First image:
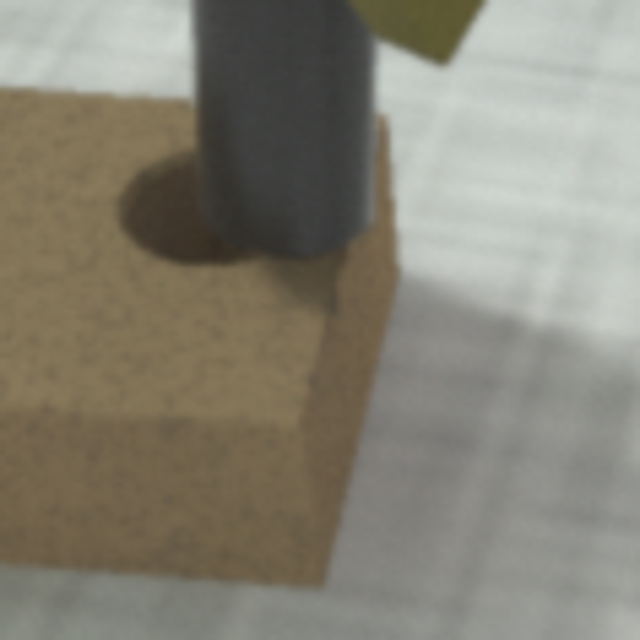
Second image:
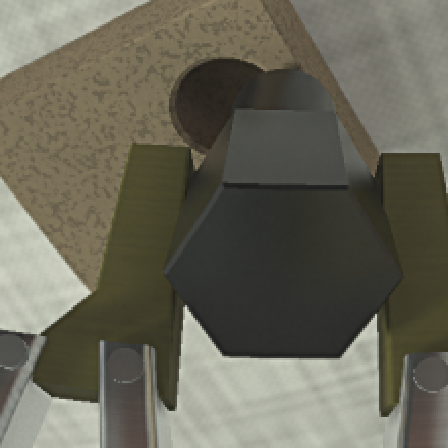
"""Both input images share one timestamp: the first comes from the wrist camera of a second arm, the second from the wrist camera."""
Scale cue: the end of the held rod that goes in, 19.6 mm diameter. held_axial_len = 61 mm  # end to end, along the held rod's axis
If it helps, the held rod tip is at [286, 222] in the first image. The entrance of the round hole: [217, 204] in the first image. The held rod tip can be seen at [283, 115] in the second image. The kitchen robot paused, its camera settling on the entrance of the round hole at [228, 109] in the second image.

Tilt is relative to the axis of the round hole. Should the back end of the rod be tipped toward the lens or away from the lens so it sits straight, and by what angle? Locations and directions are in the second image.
Away from the lens, 8°
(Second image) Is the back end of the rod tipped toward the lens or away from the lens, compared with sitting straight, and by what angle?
Toward the lens, 8°
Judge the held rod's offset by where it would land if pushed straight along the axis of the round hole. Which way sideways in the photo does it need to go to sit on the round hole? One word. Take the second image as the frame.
left
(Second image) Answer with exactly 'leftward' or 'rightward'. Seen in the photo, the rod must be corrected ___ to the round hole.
leftward
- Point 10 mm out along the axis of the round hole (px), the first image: [205, 130]
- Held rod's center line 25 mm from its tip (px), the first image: [285, 13]
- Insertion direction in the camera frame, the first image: [-0.03, 0.64, 0.77]
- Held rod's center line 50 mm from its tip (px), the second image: [283, 238]
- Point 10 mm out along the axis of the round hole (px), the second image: [224, 134]
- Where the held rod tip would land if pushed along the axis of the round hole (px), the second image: [284, 110]
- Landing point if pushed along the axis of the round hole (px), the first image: [288, 237]
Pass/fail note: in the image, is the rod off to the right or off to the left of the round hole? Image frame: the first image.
Off to the right
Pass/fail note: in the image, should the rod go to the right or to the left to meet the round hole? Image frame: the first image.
To the left
